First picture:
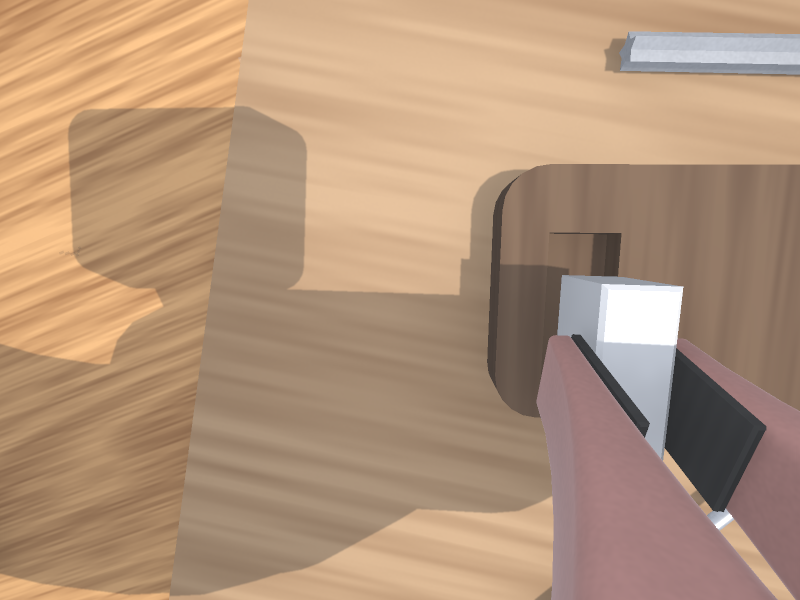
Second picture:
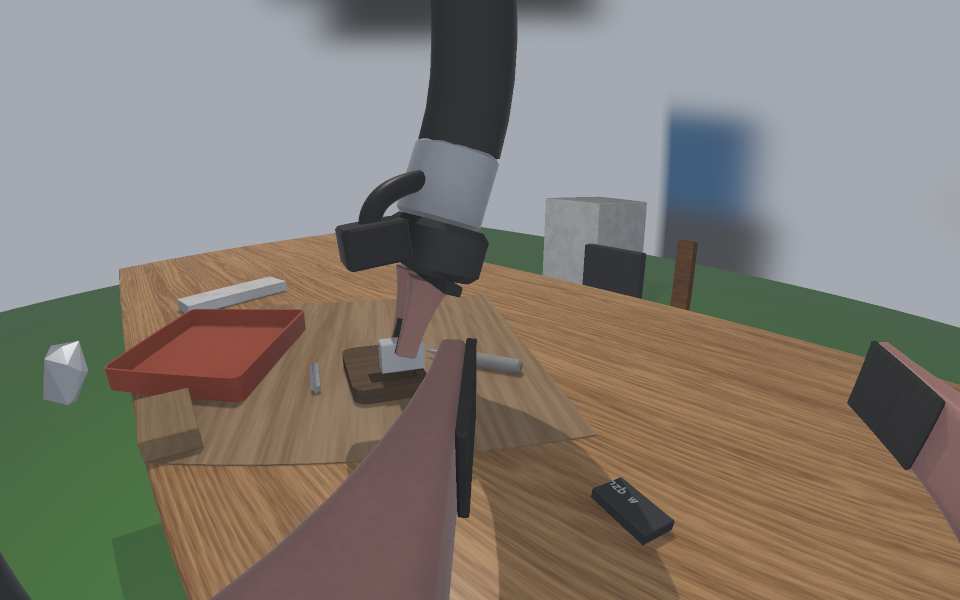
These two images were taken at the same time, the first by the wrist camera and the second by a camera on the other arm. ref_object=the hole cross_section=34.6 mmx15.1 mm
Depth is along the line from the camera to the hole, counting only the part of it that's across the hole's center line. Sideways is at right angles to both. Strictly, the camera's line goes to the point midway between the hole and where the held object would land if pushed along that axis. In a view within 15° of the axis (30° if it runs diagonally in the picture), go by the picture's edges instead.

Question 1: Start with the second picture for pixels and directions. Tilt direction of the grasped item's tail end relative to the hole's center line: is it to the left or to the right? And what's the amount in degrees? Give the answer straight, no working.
1 deg right
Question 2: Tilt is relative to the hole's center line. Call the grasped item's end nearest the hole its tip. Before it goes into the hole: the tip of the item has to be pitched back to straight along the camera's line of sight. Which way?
Toward the lens
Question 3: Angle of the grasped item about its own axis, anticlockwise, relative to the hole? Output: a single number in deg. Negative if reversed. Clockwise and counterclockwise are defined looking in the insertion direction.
-1
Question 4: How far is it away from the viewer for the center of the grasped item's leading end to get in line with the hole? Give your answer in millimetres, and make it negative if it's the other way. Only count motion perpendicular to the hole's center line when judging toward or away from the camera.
-1
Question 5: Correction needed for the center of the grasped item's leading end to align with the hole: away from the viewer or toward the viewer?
toward
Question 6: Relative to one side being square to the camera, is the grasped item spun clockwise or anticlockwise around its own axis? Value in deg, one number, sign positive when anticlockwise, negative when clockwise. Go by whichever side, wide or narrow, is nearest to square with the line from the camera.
12
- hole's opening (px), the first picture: (579, 312)
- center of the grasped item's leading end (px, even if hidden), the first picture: (584, 350)
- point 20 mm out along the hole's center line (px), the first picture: (625, 331)
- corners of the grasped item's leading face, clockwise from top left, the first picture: (564, 278), (616, 280), (602, 419), (553, 416)
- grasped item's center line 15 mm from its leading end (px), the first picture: (614, 372)
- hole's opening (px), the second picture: (392, 375)
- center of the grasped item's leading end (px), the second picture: (402, 367)
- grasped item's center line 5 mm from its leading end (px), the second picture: (401, 361)
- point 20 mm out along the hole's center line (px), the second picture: (391, 349)
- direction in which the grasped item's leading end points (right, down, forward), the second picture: [-0.04, 0.94, 0.34]
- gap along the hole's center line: 5 mm
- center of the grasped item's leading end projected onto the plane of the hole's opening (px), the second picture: (402, 374)
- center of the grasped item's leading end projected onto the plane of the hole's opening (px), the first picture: (575, 344)
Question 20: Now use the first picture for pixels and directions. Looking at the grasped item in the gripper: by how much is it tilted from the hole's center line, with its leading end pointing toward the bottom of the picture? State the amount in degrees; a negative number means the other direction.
-1
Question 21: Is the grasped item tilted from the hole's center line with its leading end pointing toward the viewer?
no
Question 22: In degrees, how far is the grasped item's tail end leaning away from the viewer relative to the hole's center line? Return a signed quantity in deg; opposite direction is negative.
-3
